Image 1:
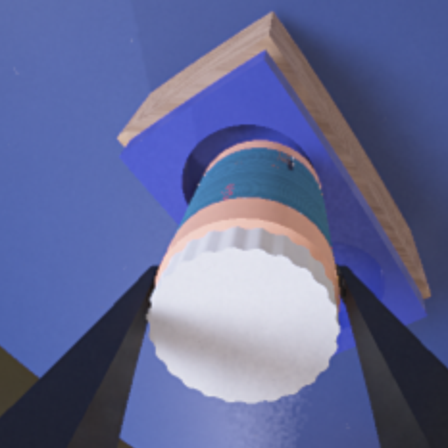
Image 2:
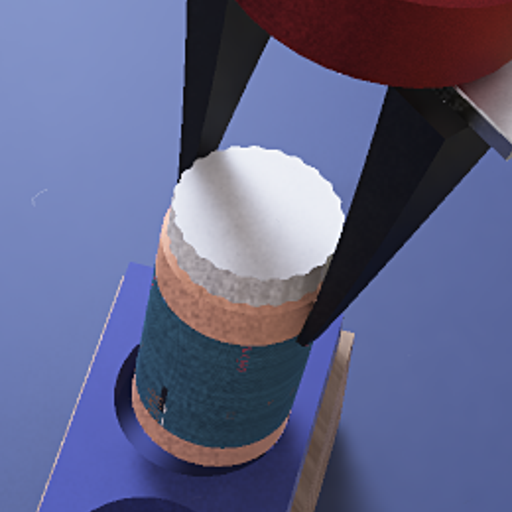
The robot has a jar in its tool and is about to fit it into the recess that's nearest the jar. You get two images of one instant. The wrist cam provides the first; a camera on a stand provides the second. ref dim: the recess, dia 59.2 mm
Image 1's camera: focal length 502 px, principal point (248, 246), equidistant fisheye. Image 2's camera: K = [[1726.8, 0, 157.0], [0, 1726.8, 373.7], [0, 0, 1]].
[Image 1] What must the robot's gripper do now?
Swing the jar's tail end 9.6° to the far side, pivoting on its leading end. Shift the jar 0.0058 m left. Then slide it straight in.
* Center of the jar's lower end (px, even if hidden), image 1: (260, 198)
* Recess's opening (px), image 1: (248, 187)
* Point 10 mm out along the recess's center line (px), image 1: (246, 198)
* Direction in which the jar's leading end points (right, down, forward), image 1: [0.07, -0.44, 0.89]
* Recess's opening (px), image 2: (202, 396)
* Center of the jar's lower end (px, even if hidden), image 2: (209, 402)
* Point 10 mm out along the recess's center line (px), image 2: (203, 381)
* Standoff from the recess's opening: 0.0063 m
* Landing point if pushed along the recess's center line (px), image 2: (209, 410)
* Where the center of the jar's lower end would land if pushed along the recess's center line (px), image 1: (261, 191)
